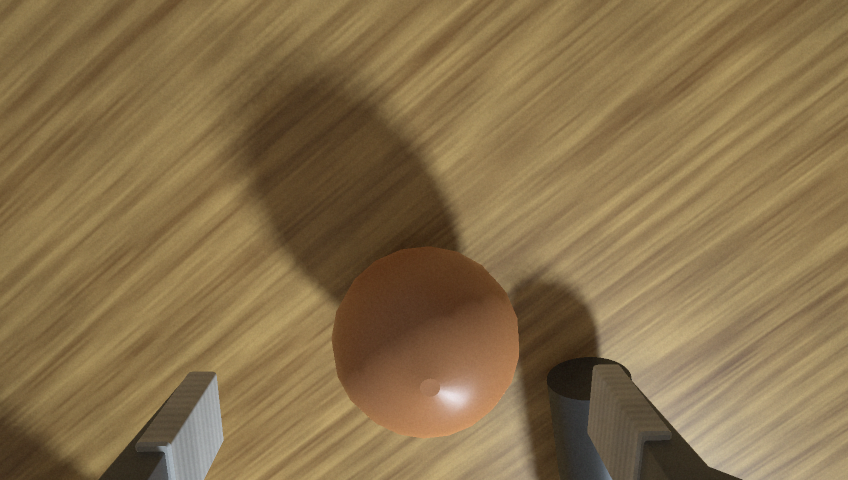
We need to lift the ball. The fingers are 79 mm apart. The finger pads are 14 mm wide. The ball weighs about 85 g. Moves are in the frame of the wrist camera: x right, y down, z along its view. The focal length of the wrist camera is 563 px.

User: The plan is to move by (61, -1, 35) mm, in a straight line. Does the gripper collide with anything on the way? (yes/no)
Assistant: no
